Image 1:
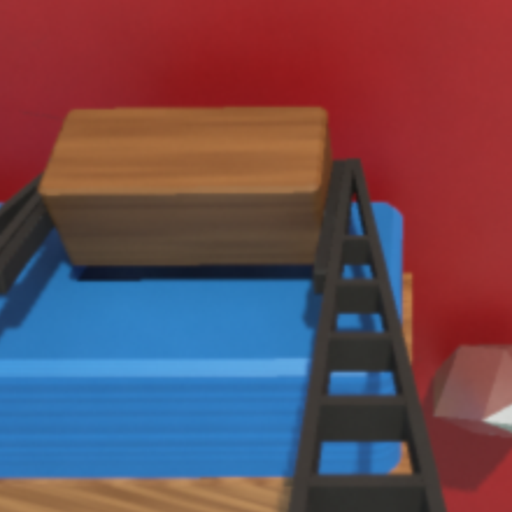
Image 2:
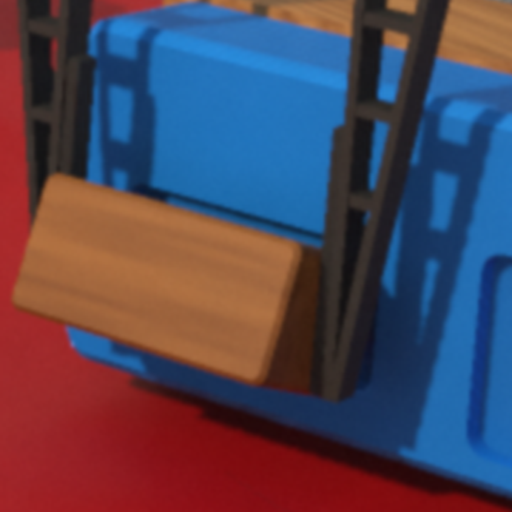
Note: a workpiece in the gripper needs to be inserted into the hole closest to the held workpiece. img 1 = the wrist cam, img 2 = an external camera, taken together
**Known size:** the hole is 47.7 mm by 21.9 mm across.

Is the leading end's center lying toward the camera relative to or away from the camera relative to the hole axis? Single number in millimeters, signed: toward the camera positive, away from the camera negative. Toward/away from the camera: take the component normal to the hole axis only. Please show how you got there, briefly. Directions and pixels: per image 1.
Image 1: leading end at [207, 223], hole at [210, 249]
Image 2: leading end at [225, 293], hole at [247, 284]
Let g be the gap along the axis, d the offset away from image 1's camera, and s the offset to the right in image 1
s ≈ 0.0 mm
In image 1 it looks 4.8 mm out along the axis: 0.86 g + 0.5 d = 4.8
In image 2 it looks 0.1 mm across the axis (down is positive): 0.97 d - 0.25 s = 0.1
Solving: g = 5.5 mm, d = 0.1 mm
Final answer: -0.1
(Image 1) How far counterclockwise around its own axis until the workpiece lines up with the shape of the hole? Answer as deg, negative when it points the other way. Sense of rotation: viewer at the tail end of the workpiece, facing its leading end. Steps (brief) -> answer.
Across its leading end, its midline runs from [87, 224] to [328, 222]
Matched to the hole, that would run from [87, 225] to [328, 221]
So it's rolled about 0°
Final answer: 0
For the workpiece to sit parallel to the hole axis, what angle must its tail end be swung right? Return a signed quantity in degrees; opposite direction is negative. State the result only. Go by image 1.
6
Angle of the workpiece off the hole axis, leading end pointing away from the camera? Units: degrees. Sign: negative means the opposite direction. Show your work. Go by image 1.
If it were straight, the workpiece would be seen about 61° from end-on
It's seen about 43° from end-on
Its tail end leans 61 - 43 = 18° toward the camera, so its leading end points away from the camera
Final answer: 18
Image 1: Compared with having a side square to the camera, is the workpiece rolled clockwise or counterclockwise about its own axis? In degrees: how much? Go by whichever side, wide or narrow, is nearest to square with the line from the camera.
clockwise, 20°
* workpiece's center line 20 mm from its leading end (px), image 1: [187, 146]
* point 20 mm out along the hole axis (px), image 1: [199, 152]
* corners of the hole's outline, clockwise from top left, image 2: [130, 180], [382, 251], [370, 393], [120, 316]
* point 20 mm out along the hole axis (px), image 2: [164, 313]
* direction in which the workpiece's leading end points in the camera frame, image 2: [0.45, 0.27, 0.85]
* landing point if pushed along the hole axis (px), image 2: [247, 285]
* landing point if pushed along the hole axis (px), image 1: [210, 248]
